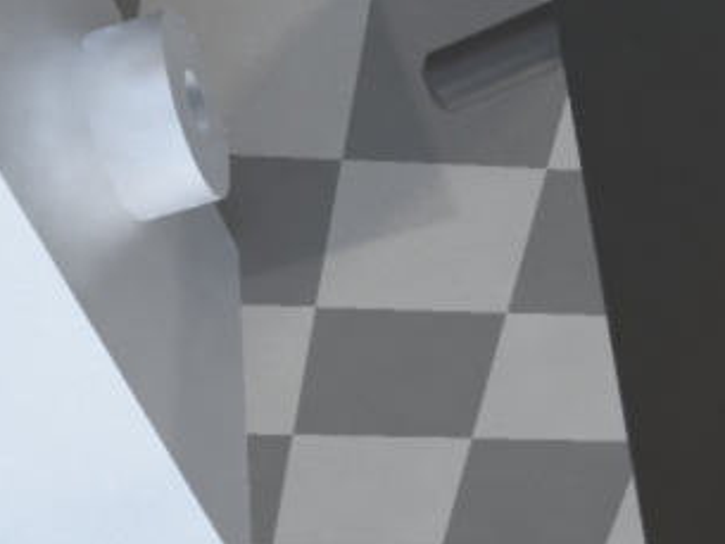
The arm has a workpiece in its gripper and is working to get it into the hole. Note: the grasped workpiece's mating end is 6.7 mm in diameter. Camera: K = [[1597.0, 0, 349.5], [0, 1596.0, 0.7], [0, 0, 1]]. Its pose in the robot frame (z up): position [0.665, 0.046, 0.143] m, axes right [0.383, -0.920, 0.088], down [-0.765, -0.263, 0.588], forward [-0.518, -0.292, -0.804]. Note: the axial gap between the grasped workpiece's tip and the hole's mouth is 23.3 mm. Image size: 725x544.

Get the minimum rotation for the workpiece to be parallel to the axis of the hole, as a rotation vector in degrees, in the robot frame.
[1, 1, -10]
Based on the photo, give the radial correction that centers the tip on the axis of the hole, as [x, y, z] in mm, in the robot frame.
[1.9, 1.6, -5.0]
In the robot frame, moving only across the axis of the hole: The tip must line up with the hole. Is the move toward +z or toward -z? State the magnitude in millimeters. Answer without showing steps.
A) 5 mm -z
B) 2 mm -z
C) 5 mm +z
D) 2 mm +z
A
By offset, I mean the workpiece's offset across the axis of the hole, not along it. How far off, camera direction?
2 mm too close to the camera.
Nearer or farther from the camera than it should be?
nearer
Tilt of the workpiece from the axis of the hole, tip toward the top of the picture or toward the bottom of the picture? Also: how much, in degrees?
7° down
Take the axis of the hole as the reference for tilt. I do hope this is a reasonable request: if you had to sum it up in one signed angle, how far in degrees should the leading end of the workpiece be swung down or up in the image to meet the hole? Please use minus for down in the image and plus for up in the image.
+7°
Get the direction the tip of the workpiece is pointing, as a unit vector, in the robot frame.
[-0.76, 0.65, -0.02]
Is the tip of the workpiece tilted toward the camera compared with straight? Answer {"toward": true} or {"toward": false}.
{"toward": false}
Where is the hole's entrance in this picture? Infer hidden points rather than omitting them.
(196,102)
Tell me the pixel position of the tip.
(431,87)
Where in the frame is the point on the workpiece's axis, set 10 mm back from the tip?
(525,48)
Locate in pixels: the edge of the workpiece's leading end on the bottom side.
(440,109)
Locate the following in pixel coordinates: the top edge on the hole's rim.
(187,70)
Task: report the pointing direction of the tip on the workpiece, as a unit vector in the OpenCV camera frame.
[-0.89, 0.40, 0.22]
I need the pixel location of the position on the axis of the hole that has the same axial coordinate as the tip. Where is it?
(418,37)
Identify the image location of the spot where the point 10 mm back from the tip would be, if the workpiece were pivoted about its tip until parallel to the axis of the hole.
(530,59)
